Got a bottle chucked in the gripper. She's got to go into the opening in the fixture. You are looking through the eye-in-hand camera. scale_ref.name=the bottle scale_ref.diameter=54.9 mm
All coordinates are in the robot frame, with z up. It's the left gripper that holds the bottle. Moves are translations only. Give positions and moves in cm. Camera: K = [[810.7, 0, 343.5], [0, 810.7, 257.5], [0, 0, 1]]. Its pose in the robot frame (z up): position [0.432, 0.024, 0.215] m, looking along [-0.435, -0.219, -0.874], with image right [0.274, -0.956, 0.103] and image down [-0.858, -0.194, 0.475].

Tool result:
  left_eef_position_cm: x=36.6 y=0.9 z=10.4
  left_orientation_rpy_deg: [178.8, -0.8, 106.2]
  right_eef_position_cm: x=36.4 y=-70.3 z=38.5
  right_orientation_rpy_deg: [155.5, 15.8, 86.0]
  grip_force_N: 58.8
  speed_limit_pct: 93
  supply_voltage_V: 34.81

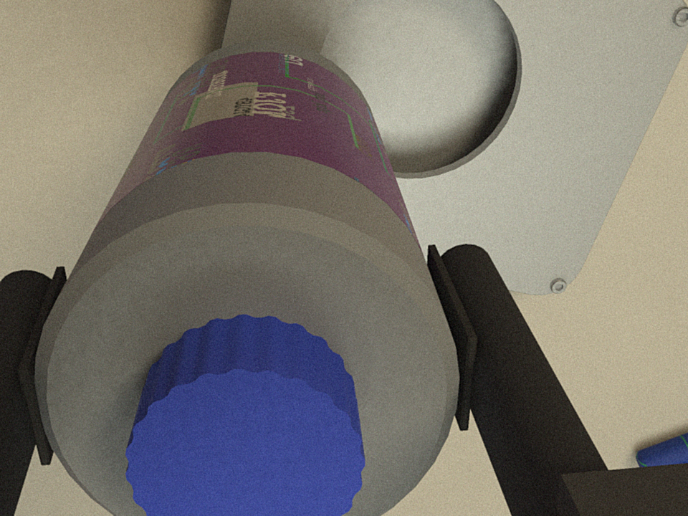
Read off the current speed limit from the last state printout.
93%

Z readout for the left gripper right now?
10.4

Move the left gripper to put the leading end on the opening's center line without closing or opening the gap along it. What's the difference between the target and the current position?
x=2.1 y=-3.7 z=0.0
